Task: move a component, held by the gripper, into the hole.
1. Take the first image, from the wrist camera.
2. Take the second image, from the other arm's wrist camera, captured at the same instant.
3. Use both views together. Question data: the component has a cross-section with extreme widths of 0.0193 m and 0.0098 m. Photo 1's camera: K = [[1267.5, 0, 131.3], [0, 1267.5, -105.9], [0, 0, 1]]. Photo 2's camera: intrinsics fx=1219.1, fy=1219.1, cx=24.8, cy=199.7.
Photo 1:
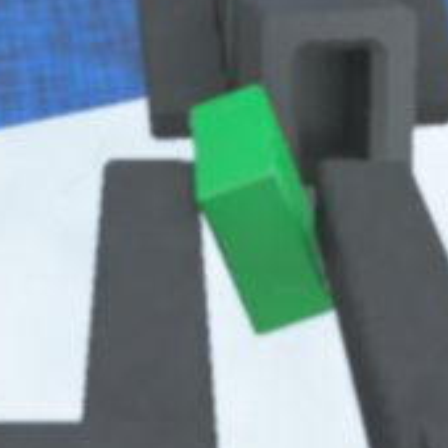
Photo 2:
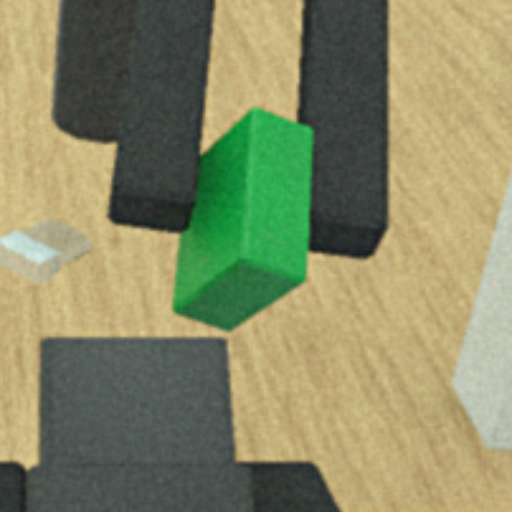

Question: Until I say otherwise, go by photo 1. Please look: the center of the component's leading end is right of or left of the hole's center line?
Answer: left
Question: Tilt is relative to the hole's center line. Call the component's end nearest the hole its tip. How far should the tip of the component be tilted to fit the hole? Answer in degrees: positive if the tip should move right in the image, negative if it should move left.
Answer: -9°
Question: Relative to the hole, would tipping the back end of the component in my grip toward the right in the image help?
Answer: Yes
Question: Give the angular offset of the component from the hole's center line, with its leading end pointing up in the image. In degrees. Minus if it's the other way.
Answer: 7
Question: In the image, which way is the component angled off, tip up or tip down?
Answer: Tip up
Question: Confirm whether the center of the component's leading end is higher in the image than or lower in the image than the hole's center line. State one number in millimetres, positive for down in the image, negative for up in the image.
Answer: 1.1
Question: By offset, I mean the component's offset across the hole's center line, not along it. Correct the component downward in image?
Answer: No
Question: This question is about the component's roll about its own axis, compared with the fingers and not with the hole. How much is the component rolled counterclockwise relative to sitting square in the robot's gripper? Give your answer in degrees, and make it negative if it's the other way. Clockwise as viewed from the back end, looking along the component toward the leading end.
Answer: 22
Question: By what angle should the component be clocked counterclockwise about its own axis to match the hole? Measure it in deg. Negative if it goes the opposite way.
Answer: -22
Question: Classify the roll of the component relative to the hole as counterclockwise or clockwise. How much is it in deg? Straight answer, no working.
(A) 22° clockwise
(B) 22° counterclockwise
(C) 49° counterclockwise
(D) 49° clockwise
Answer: B
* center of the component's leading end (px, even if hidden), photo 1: [250, 158]
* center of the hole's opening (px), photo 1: [339, 121]
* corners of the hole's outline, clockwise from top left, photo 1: [303, 53], [376, 50], [373, 187], [302, 191]
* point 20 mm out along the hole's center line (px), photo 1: [387, 169]
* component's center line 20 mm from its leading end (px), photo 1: [263, 236]
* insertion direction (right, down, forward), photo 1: [-0.14, -0.12, 0.98]
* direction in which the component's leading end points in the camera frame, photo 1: [0.02, -0.25, 0.97]
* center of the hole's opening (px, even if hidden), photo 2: [124, 374]
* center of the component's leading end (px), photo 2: [236, 299]
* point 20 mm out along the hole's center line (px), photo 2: [119, 231]
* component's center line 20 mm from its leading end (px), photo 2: [245, 173]
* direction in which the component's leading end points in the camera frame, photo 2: [-0.16, 0.84, -0.51]
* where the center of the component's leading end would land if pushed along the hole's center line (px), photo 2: [242, 377]
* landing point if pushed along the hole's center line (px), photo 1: [233, 133]
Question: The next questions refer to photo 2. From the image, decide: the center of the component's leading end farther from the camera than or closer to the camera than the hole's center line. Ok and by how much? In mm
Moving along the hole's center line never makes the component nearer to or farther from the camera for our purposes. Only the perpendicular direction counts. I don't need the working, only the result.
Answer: farther, 3.0 mm
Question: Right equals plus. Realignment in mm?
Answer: -14.9 mm
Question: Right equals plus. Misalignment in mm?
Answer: 14.9 mm
